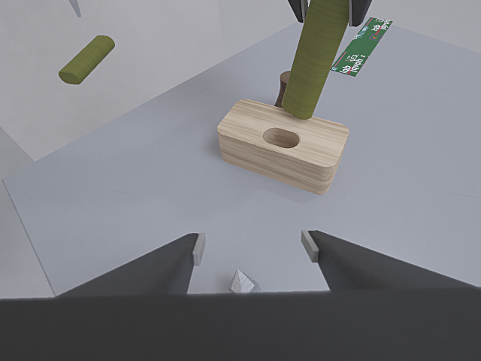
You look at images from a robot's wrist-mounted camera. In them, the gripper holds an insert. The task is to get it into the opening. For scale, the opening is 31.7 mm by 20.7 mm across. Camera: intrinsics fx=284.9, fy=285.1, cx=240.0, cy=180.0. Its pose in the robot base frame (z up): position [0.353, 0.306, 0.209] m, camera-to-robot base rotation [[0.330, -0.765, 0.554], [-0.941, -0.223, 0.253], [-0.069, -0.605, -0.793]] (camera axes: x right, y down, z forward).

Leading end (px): (296, 110)
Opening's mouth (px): (281, 136)
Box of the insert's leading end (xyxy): [282, 102, 310, 119]
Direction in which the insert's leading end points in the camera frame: [-0.13, 0.65, 0.75]
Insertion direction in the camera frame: [0.07, 0.60, 0.79]
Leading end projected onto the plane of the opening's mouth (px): (296, 112)

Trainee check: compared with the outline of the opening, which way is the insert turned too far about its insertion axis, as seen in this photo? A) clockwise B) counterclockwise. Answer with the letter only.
A

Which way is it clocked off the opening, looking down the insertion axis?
Clockwise

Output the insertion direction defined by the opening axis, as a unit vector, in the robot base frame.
[0.00, 0.00, -1.00]

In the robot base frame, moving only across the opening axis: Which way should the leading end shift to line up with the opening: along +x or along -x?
-x

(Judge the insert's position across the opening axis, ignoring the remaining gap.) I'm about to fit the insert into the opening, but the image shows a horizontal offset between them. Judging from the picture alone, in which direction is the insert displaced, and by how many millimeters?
Right, 11.2 mm.

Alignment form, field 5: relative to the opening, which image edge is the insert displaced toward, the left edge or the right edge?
Right edge

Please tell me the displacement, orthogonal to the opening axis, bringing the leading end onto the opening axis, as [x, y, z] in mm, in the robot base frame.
[-33.6, 5.3, 0.0]

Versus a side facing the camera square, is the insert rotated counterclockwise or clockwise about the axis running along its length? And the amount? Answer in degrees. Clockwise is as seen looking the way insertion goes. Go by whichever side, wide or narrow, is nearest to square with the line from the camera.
Clockwise, 27°

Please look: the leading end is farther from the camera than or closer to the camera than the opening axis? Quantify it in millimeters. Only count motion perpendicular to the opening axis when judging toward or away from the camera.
Farther, 32.1 mm

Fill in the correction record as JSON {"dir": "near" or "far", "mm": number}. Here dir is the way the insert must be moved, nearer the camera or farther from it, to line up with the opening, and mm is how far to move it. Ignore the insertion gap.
{"dir": "near", "mm": 32.1}

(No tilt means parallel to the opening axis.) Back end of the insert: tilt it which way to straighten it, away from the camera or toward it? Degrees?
Toward the camera, 6°

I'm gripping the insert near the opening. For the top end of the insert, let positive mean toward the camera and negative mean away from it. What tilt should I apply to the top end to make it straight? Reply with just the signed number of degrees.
6

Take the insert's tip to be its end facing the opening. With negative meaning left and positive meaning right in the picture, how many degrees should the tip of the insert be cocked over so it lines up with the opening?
11°
